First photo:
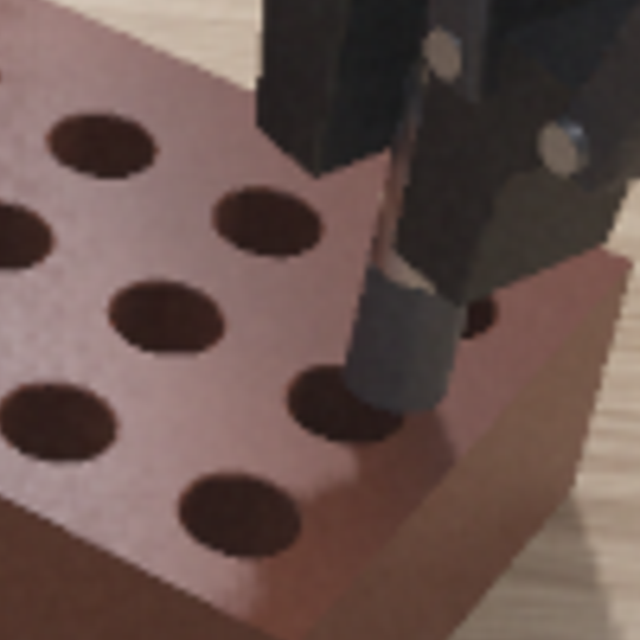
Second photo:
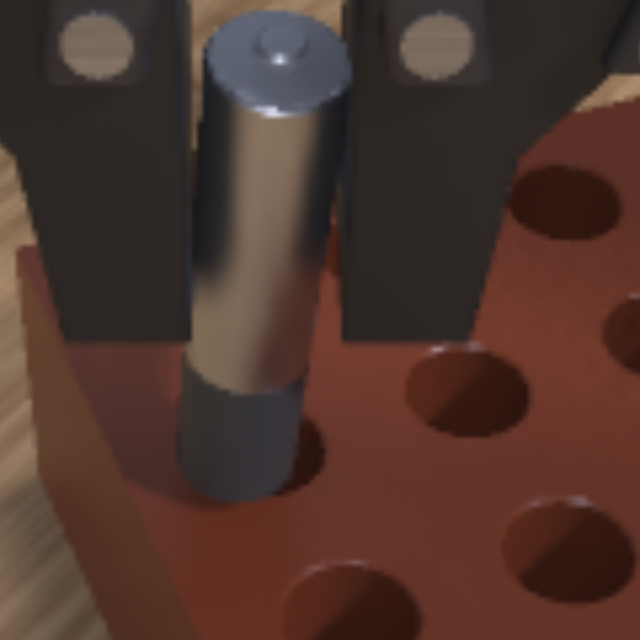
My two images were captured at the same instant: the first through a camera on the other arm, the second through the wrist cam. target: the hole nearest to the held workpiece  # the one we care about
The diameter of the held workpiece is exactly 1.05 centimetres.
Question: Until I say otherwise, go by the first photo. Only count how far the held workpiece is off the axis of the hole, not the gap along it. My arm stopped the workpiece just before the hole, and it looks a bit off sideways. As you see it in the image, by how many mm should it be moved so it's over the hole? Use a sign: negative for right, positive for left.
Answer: +4.3 mm
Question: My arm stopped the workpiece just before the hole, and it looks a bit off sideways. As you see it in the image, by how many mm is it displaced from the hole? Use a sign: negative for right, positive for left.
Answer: -4.3 mm
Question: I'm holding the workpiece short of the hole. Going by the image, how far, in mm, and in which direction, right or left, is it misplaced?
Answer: 4.3 mm, right
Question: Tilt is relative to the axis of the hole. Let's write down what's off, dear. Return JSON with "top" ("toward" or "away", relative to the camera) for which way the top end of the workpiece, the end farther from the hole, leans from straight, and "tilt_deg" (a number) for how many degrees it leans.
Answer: {"top": "away", "tilt_deg": 6}
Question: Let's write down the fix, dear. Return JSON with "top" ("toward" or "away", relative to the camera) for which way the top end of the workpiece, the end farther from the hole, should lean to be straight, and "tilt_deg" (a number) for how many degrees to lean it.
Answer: {"top": "toward", "tilt_deg": 6}
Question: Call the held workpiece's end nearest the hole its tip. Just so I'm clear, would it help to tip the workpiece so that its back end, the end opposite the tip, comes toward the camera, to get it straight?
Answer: Yes
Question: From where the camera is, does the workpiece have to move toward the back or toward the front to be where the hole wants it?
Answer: front
